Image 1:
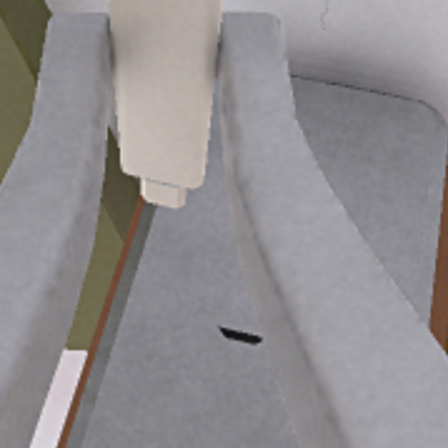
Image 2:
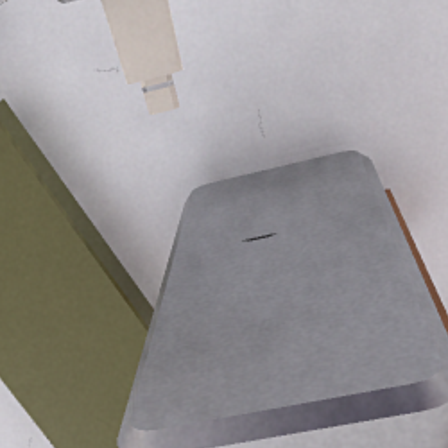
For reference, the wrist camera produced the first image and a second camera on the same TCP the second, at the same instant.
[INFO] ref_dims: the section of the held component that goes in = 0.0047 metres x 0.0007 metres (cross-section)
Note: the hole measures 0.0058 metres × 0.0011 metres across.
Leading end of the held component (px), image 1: (162, 202)
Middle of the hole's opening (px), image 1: (241, 336)
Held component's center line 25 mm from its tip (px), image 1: (164, 29)
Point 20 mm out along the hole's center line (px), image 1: (247, 235)
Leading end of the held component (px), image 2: (164, 111)
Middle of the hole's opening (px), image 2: (259, 237)
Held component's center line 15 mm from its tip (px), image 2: (137, 9)
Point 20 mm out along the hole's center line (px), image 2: (227, 112)
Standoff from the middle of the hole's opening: 22.4 mm
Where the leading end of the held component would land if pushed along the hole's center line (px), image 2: (202, 250)
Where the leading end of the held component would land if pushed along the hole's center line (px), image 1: (163, 317)

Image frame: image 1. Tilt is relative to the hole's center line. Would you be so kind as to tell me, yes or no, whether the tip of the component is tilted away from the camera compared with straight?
No

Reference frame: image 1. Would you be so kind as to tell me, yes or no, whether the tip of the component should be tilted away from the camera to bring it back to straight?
Yes

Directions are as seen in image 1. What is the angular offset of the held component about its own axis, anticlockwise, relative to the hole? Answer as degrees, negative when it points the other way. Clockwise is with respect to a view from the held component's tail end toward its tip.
-0.7

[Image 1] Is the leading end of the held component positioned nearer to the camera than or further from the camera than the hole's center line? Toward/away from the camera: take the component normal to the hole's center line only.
Further

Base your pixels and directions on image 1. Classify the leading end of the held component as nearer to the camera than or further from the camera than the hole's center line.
Further
